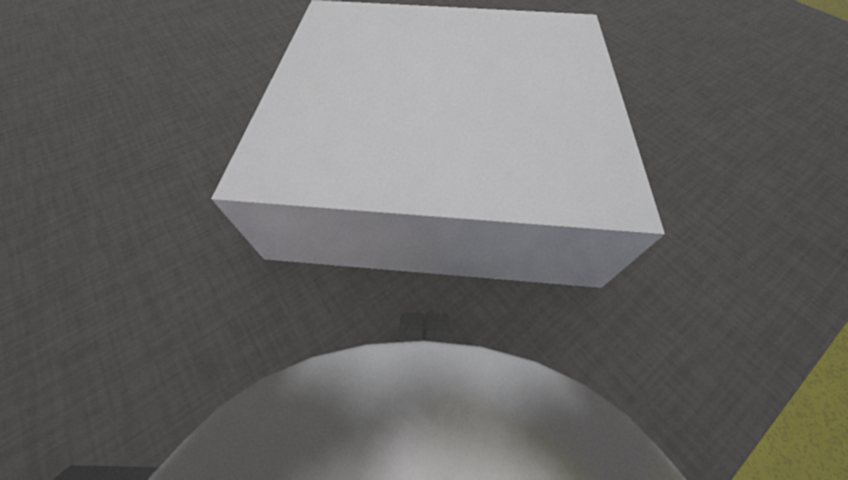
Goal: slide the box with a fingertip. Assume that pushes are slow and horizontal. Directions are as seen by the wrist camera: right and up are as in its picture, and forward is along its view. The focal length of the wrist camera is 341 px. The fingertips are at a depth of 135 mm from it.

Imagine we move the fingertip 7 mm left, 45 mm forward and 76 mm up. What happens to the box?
It slides, and turns clockwise by about 5° (seen from above).

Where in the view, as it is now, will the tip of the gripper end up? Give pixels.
[410, 158]
